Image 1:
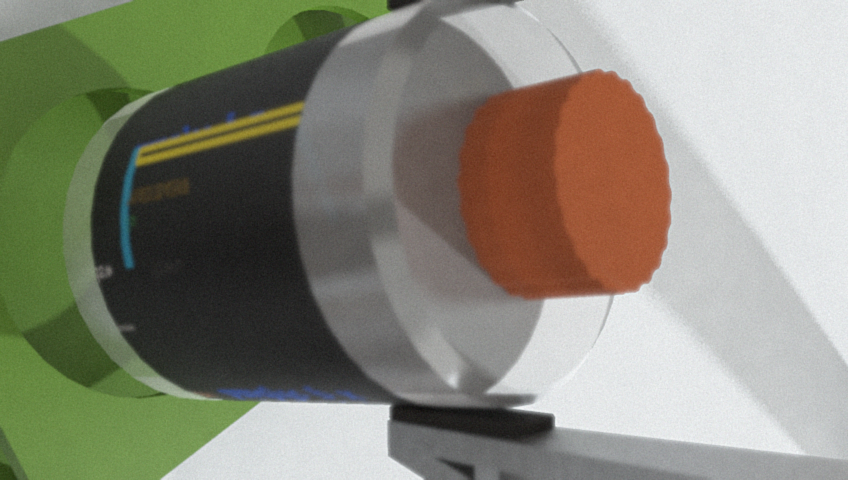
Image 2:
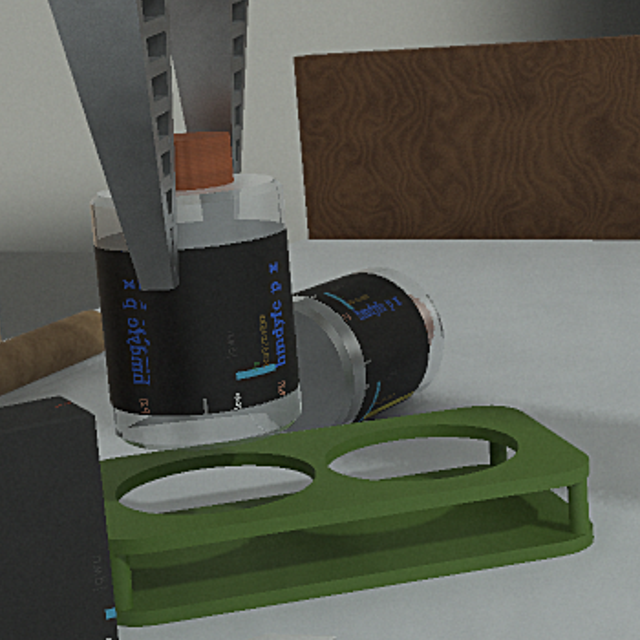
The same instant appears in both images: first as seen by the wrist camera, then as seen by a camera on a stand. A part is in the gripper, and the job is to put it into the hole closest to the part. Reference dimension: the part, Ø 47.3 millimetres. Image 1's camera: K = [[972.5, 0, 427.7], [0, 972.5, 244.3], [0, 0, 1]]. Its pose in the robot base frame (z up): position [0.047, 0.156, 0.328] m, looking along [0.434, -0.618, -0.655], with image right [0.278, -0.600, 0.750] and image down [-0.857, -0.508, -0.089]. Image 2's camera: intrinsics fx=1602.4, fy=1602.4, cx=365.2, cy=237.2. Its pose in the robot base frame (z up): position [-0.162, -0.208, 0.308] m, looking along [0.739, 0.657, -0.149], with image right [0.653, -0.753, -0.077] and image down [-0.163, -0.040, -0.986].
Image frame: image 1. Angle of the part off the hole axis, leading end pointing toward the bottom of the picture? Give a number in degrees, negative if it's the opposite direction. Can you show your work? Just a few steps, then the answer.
Leading end at (200, 243)
50 mm back along its center line: (449, 206)
If it were straight, that would be at (449, 206)
The difference has a component of 0.0 px toward the bottom of the picture
At about 8.34 px/mm, that's 0.0 / 8.34 = 0.0 mm
Its back end leans asin(0.0 / 50) = 0° that way
=> 0
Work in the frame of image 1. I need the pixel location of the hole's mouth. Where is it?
(145, 241)
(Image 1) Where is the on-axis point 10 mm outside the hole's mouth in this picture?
(180, 235)
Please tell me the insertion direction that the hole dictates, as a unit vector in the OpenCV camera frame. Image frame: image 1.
[-0.75, 0.09, 0.66]
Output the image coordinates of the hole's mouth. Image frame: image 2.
(215, 482)
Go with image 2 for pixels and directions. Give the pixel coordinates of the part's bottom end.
(208, 426)
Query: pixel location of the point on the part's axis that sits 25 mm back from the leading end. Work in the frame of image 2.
(199, 328)
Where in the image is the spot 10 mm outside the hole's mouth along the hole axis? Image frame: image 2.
(212, 443)
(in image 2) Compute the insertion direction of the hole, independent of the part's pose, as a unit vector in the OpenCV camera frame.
[0.08, 0.99, 0.15]
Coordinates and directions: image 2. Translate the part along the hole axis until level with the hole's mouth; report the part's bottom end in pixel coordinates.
(214, 484)
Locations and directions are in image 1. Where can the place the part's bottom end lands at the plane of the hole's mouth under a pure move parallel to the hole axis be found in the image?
(145, 251)
